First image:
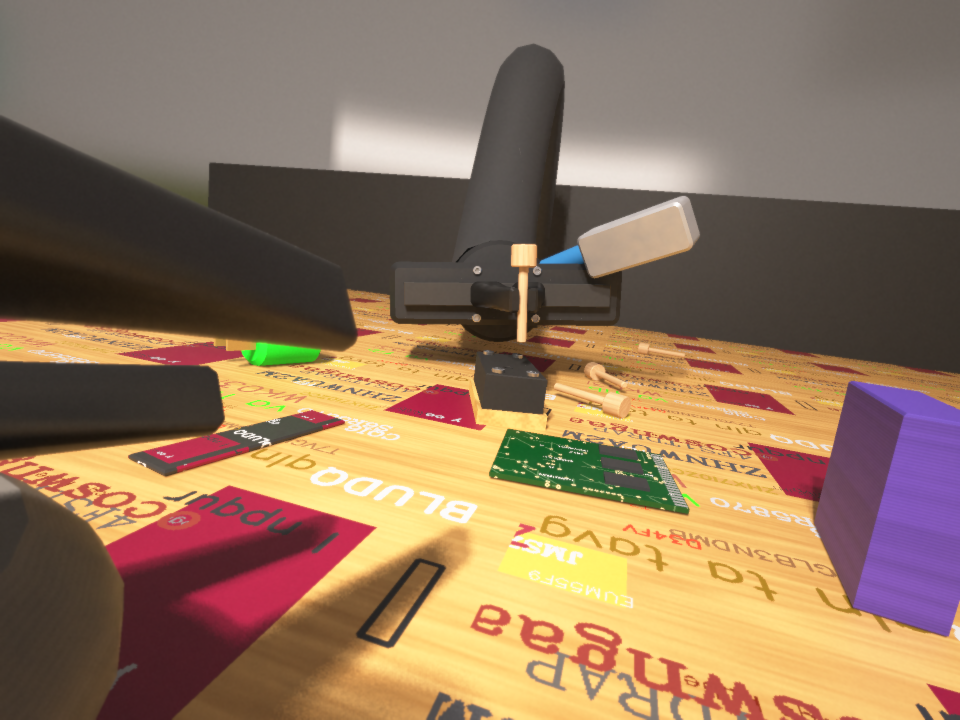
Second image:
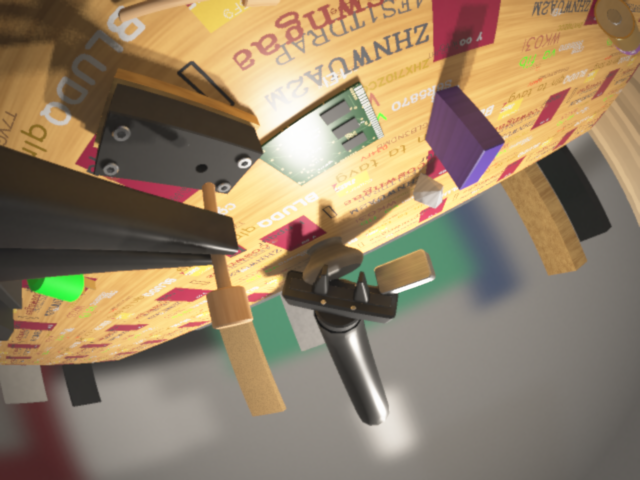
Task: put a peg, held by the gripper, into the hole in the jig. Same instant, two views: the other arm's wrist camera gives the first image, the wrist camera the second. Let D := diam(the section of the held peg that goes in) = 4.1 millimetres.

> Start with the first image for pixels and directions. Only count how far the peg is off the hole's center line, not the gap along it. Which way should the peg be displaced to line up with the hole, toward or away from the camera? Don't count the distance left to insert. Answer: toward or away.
toward
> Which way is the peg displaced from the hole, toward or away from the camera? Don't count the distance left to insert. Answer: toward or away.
away
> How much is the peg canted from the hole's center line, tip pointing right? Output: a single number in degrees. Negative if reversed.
6
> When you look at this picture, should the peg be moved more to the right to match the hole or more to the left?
left
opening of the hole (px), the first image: (508, 367)
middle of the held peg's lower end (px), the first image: (521, 342)
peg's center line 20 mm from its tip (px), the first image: (522, 297)
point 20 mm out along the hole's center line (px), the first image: (514, 322)
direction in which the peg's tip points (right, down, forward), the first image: [-0.01, 0.99, 0.16]
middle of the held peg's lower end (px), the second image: (208, 185)
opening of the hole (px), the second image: (201, 168)
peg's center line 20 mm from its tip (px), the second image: (216, 245)
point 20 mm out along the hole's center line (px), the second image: (210, 216)
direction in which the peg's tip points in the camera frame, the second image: [-0.28, -0.92, 0.27]
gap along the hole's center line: 11.5 mm
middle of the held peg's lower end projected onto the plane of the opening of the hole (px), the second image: (203, 158)
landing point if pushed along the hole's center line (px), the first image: (518, 367)
